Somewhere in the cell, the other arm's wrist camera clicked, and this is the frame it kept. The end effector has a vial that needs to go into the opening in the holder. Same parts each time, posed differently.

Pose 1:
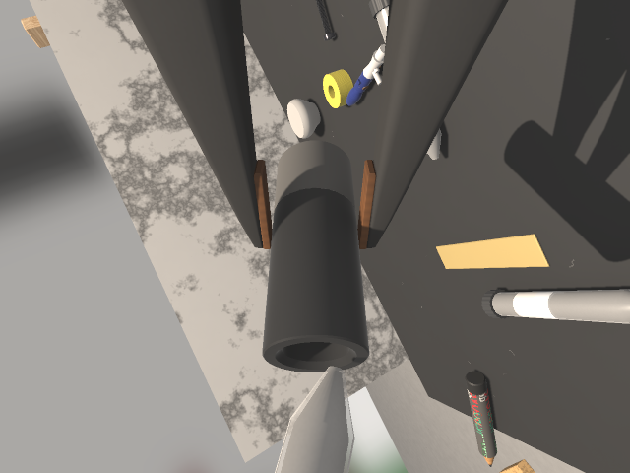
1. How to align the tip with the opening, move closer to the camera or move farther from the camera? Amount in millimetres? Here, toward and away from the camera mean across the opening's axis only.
closer, 0.7 mm

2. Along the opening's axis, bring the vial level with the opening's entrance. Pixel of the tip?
(335, 357)

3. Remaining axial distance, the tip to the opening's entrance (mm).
2.8 mm

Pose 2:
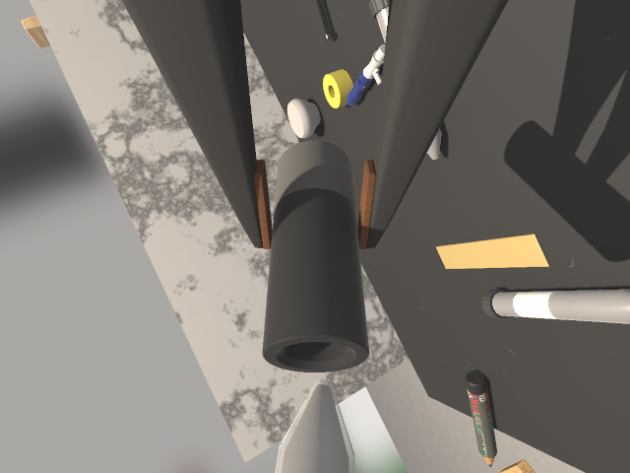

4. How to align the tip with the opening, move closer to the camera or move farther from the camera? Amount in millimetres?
farther, 5.7 mm

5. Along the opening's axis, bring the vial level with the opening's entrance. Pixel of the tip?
(323, 348)

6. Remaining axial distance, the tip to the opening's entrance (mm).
7.9 mm

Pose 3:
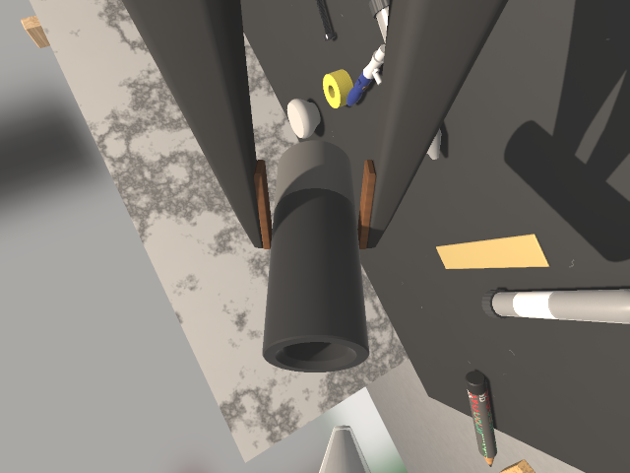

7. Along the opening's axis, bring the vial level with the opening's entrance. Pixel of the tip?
(339, 356)

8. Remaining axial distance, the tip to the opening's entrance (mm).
15.7 mm

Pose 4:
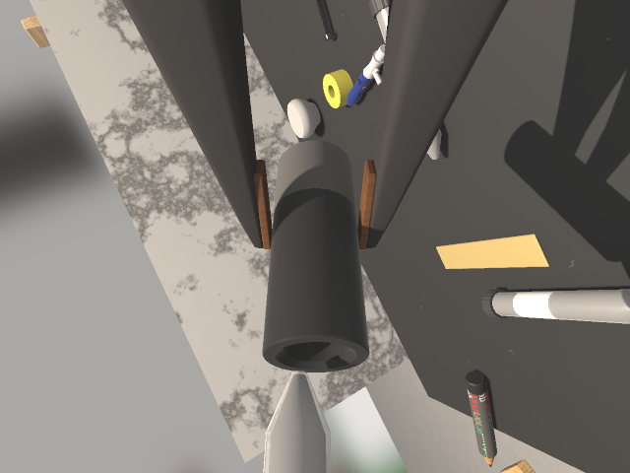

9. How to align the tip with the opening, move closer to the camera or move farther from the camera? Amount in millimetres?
closer, 5.0 mm

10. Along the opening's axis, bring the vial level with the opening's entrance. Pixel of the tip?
(299, 363)

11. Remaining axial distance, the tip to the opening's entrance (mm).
2.3 mm

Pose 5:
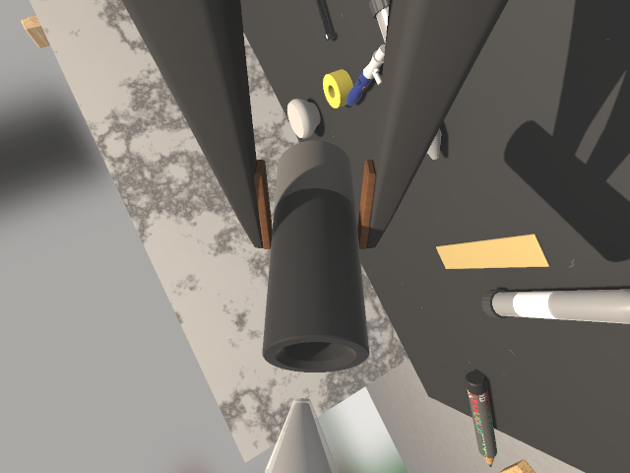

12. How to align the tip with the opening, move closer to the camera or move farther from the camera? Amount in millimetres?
farther, 0.5 mm

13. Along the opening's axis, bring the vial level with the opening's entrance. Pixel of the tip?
(302, 356)

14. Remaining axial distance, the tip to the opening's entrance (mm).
10.1 mm

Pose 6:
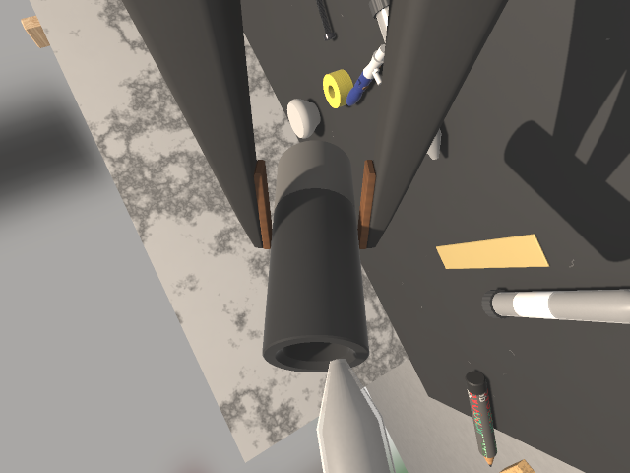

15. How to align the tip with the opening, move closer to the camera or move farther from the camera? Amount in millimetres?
farther, 2.5 mm

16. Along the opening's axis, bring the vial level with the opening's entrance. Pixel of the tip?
(337, 353)

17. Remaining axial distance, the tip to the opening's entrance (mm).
1.7 mm

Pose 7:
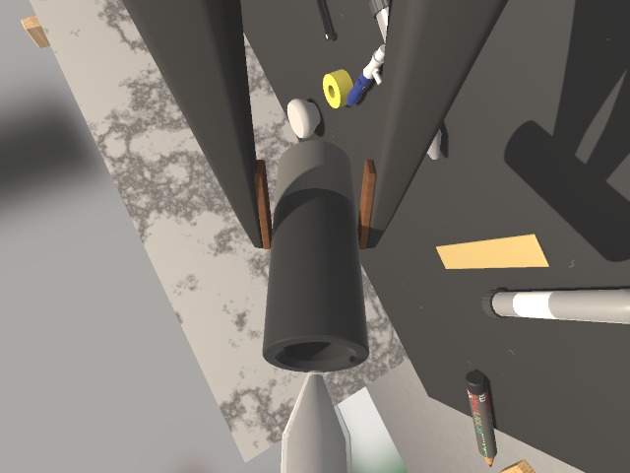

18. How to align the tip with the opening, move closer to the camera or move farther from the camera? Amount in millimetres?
0.0 mm

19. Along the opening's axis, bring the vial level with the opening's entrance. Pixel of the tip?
(315, 357)

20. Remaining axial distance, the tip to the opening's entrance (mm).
3.9 mm
